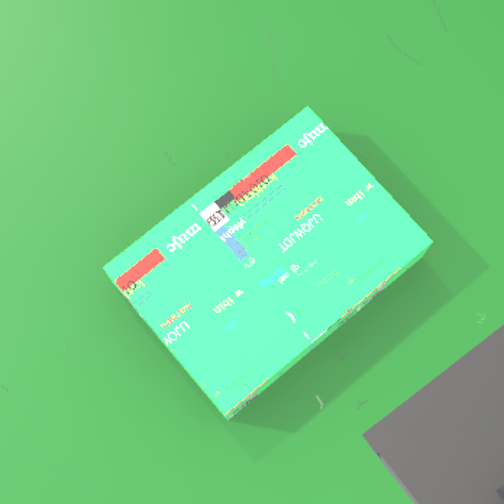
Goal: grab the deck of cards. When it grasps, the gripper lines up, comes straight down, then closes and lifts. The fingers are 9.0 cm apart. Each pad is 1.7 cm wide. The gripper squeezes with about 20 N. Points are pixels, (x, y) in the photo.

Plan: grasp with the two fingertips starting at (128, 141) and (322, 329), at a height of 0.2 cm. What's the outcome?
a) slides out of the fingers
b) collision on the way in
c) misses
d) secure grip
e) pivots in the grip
b
